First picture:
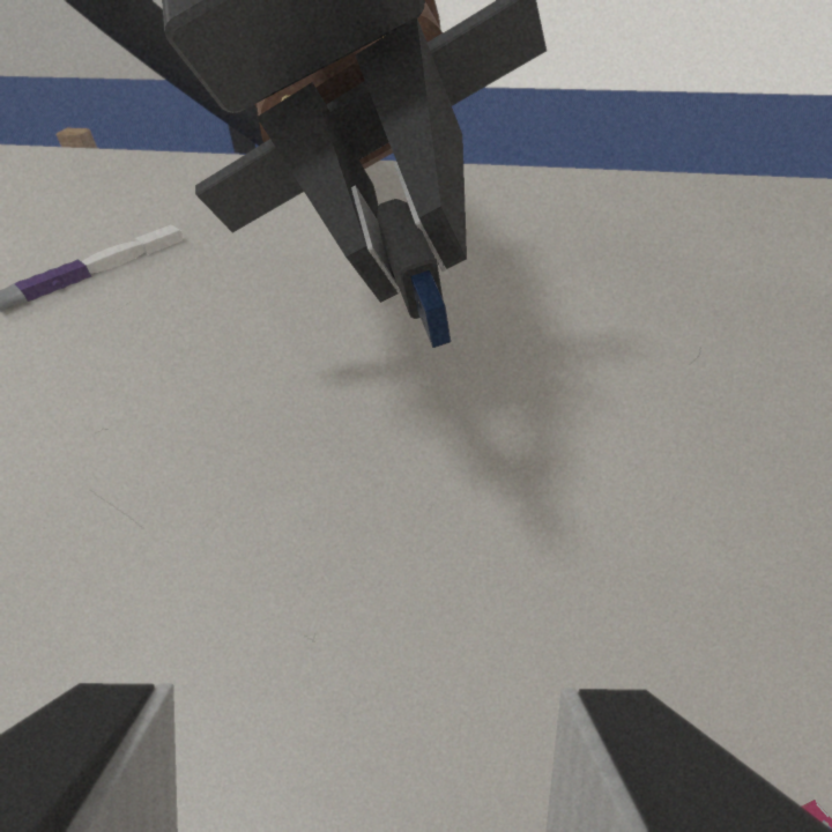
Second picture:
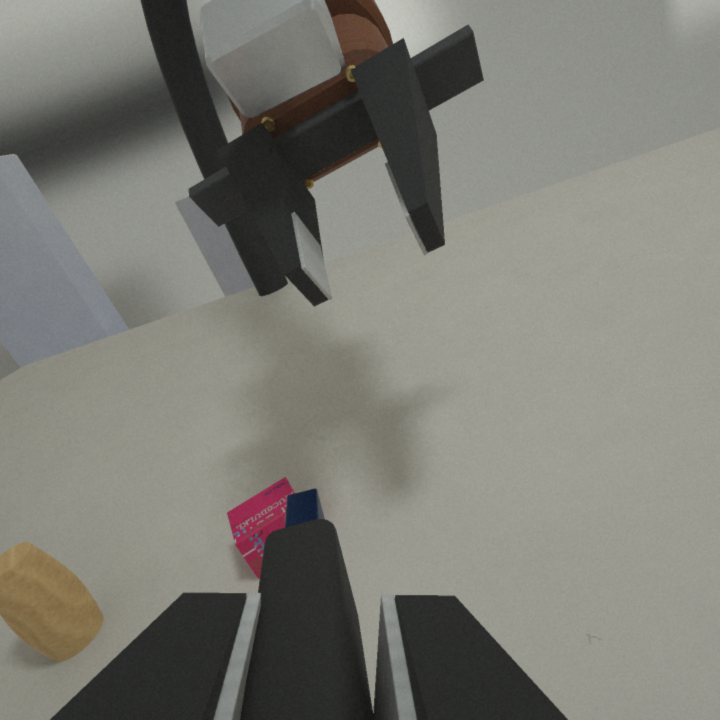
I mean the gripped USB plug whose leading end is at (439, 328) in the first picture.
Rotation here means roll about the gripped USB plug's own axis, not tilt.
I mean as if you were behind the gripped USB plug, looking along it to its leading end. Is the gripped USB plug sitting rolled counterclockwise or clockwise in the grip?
counterclockwise
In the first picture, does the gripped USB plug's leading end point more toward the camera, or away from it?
toward
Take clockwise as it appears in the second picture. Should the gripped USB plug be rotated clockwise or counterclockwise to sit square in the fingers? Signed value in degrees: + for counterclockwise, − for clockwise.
-15
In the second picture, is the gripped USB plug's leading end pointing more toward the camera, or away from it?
away
